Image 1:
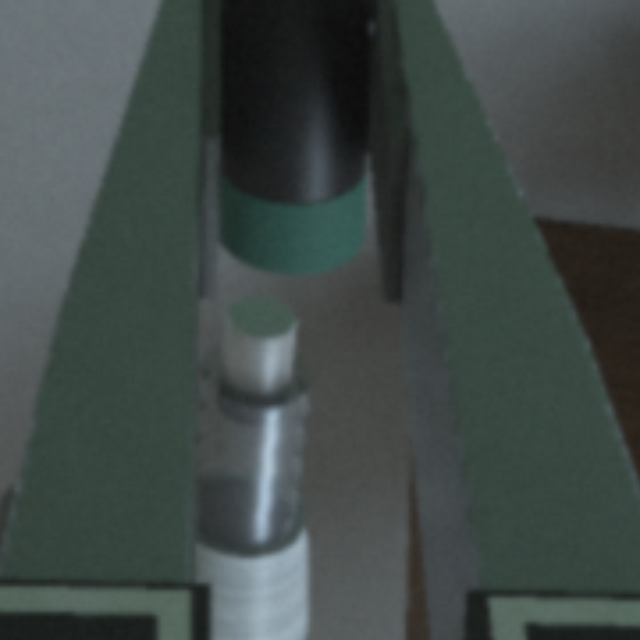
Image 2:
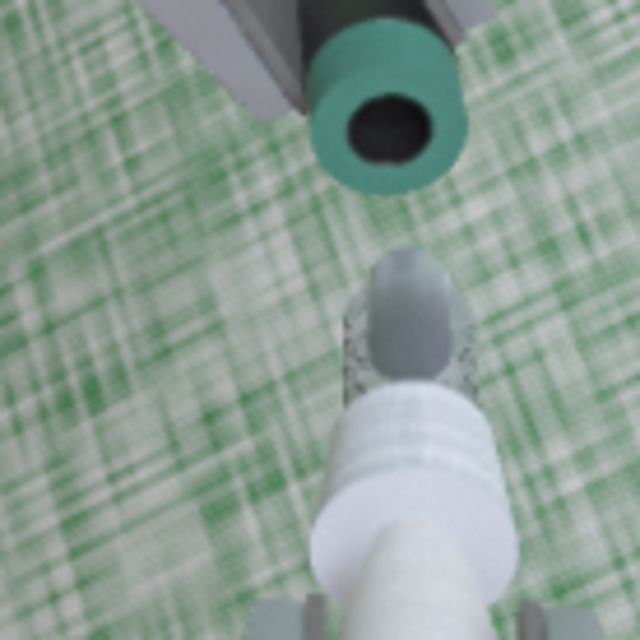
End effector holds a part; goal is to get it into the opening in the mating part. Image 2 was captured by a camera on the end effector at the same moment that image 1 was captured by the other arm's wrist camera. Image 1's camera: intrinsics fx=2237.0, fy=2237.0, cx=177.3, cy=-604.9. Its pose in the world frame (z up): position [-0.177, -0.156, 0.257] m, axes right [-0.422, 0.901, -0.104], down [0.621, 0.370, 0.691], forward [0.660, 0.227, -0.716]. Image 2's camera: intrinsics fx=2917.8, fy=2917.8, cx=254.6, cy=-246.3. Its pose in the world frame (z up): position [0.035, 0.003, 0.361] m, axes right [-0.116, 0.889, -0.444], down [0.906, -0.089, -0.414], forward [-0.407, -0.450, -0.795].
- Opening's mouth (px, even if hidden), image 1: (290, 229)
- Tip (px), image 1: (261, 316)
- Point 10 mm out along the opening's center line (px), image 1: (287, 342)
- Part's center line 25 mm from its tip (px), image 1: (233, 588)
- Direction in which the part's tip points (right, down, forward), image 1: [0.08, -0.98, -0.20]
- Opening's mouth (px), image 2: (389, 130)
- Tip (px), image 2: (408, 279)
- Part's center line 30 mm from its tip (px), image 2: (414, 581)
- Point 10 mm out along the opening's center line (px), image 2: (402, 211)
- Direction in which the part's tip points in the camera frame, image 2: [0.03, -0.45, 0.89]
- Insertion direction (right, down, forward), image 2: [-0.05, -0.45, 0.89]
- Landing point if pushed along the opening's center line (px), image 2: (394, 187)
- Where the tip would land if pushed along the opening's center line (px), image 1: (264, 193)

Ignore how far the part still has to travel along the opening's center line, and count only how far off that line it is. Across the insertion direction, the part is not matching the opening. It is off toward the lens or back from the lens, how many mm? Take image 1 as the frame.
Back from the lens, 4.5 mm.

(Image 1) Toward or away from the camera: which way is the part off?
Away from the camera

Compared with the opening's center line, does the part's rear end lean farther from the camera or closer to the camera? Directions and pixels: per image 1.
Closer

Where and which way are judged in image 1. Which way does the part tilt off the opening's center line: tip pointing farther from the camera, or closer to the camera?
Farther

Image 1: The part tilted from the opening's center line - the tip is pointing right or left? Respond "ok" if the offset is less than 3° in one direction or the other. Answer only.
Right

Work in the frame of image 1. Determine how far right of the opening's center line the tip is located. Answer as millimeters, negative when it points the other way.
-2.1

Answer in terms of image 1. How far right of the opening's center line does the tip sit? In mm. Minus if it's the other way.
-2.1
